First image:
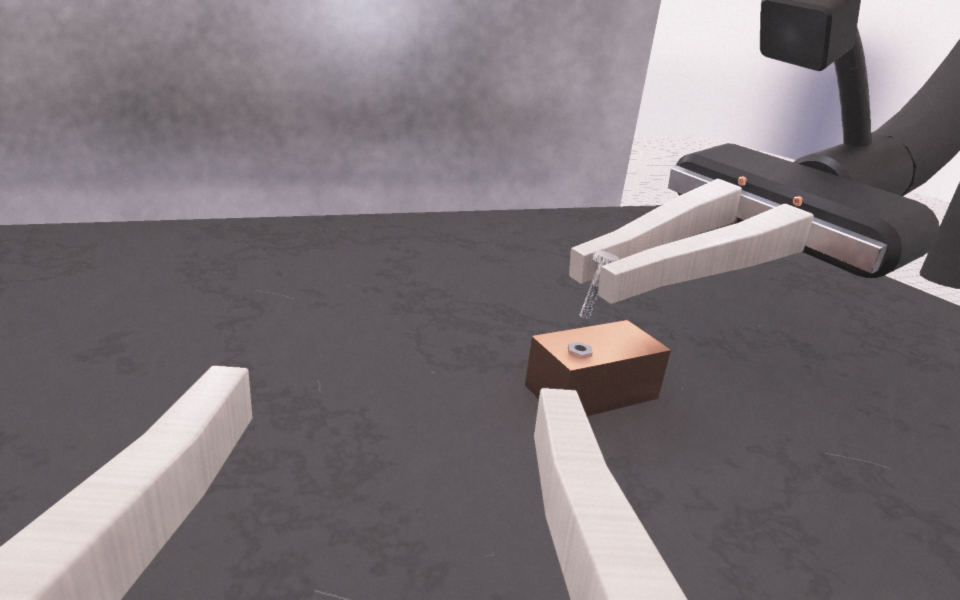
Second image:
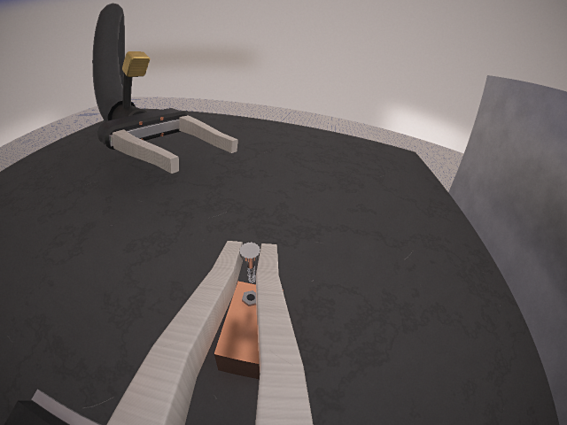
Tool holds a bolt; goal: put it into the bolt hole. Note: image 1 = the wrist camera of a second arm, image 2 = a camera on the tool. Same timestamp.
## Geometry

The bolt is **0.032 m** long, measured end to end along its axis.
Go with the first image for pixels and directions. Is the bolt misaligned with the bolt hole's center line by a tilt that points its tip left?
Yes
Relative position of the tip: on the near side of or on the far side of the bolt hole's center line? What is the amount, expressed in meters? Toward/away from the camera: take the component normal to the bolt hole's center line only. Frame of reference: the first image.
0.0010 m to the near side
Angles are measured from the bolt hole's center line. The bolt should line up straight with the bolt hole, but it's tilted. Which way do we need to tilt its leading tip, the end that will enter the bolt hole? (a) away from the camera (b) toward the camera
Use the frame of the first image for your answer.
a
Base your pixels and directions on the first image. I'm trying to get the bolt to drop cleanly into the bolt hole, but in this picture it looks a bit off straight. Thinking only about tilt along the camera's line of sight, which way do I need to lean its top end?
Toward the camera
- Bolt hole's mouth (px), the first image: (580, 348)
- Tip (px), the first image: (584, 316)
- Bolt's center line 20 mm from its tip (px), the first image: (598, 278)
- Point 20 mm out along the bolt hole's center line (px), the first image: (587, 311)
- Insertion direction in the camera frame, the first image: [-0.09, 0.90, 0.42]
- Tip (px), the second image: (251, 279)
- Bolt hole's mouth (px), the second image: (250, 297)
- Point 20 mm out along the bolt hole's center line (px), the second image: (251, 279)
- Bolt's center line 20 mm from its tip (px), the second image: (250, 262)
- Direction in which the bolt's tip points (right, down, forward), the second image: [-0.07, 0.74, 0.67]
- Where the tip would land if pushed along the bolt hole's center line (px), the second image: (251, 295)
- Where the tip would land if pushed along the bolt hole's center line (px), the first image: (578, 348)
